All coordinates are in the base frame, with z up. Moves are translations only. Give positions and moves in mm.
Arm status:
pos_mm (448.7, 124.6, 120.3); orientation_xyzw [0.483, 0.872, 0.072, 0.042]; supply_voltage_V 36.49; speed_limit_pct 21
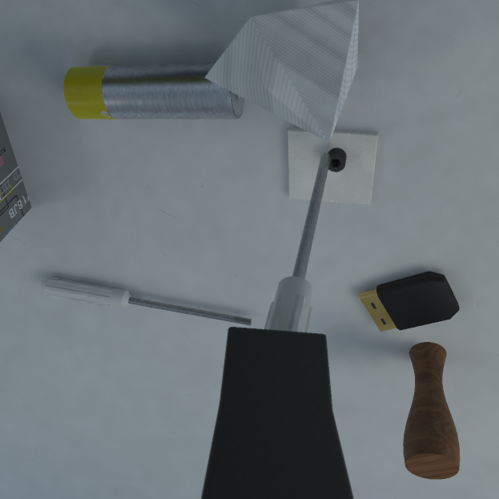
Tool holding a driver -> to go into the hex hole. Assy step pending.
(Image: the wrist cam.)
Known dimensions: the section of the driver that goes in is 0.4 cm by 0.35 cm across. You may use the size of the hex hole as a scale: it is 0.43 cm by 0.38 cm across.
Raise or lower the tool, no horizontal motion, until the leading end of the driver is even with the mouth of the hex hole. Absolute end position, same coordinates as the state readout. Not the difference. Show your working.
Now at (448.7, 124.6, 120.3)
Move by (0.0, 0.0, -3.5)
x: 448.7 + 0.0 = 448.7
y: 124.6 + 0.0 = 124.6
z: 120.3 - 3.5 = 116.8
=> (448.7, 124.6, 116.8)
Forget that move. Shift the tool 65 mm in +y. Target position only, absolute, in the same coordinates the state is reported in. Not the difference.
(448.7, 189.6, 120.3)
